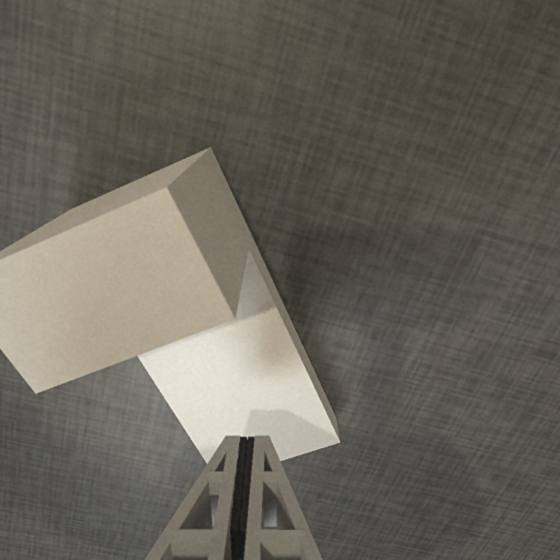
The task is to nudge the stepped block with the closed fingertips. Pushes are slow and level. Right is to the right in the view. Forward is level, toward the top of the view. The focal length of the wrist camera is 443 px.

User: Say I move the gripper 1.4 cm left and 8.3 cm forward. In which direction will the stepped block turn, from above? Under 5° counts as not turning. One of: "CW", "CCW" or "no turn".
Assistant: CCW
